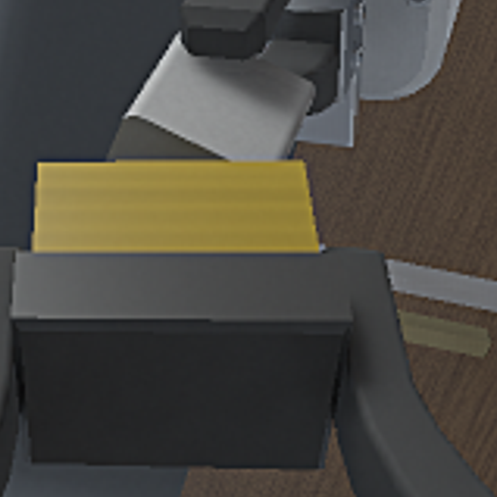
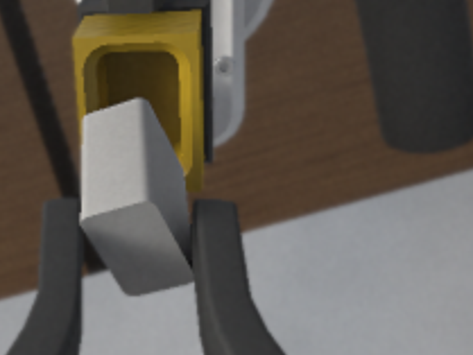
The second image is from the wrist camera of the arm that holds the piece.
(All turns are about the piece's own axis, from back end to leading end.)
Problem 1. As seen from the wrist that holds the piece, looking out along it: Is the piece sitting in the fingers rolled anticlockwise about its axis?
Yes

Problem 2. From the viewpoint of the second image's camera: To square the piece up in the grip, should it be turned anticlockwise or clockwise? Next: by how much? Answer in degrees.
Clockwise, 23°
